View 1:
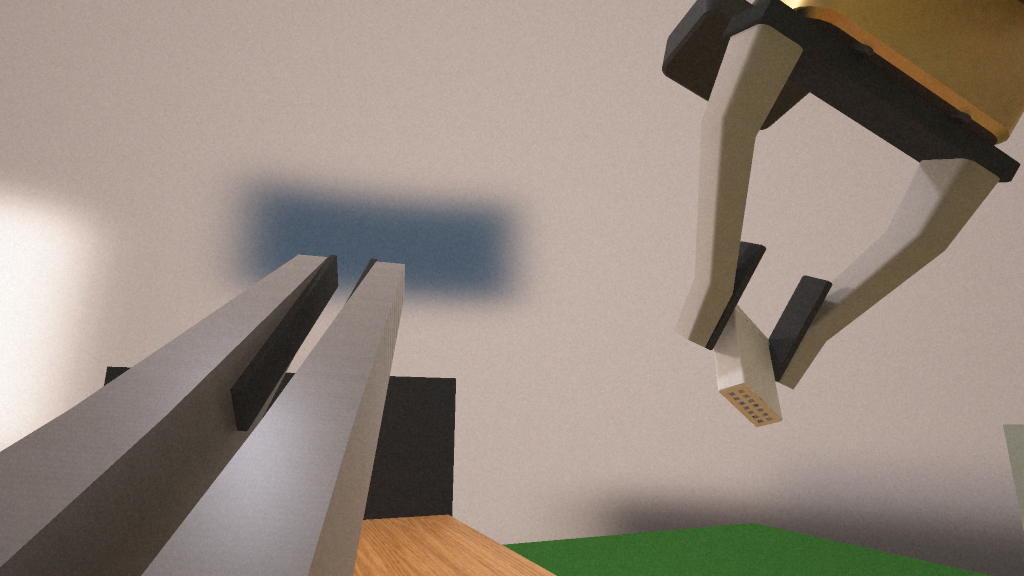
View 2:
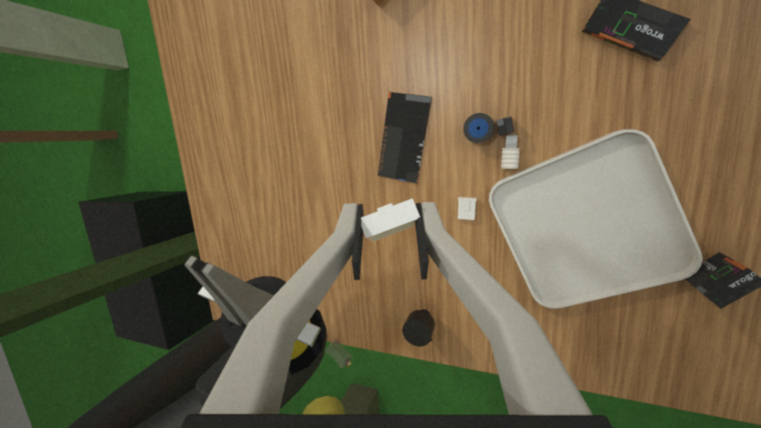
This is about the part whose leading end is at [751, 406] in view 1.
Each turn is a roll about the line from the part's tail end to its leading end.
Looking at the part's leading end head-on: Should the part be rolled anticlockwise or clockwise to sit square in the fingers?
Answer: Anticlockwise

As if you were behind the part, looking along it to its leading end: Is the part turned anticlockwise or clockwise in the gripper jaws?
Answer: Anticlockwise

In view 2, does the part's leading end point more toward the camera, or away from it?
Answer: Away
